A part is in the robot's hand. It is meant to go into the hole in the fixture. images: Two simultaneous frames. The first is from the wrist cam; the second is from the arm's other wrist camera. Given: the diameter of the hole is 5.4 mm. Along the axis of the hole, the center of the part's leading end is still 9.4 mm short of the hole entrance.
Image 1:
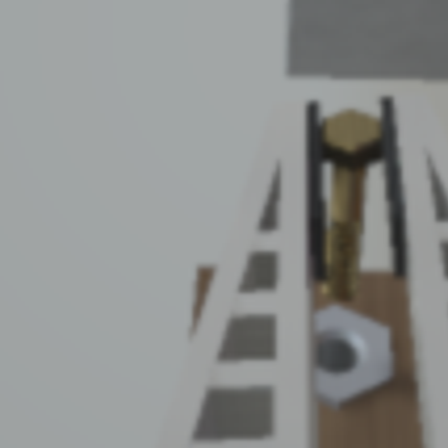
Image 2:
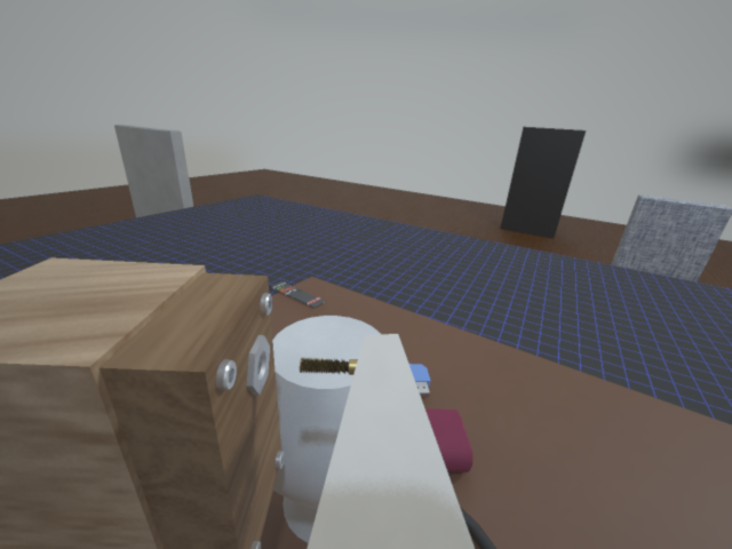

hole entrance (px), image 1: [337, 351]
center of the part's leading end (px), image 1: [341, 290]
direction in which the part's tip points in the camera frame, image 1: [-0.03, 0.83, 0.56]
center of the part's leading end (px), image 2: [300, 364]
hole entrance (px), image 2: [262, 365]
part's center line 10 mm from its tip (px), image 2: [340, 366]
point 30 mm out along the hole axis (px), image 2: [382, 369]
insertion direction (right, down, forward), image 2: [-1.00, -0.05, -0.03]
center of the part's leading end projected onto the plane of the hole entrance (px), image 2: [263, 363]
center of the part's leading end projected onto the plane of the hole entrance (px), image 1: [337, 346]

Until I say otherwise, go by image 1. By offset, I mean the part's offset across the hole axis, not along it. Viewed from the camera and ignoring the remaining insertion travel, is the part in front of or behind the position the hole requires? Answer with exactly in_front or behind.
behind

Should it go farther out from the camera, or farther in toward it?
Farther in toward the camera, 0.7 mm.
